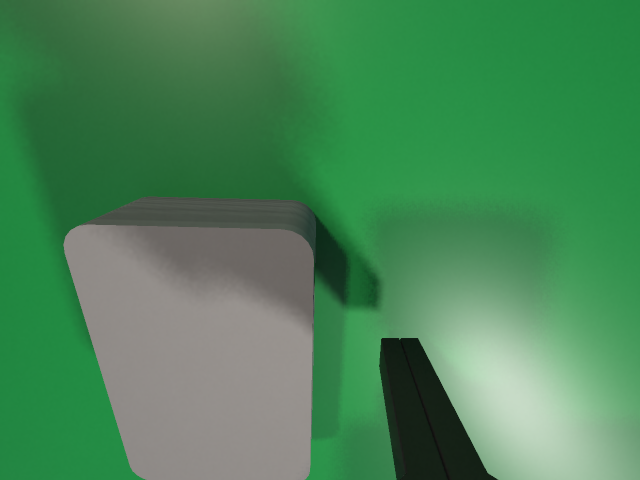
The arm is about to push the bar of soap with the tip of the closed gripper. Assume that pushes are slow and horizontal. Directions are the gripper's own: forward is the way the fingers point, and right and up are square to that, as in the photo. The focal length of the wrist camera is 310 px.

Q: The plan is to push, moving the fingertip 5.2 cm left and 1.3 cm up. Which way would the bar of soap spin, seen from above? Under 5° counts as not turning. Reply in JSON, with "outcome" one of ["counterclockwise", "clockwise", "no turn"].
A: {"outcome": "counterclockwise"}
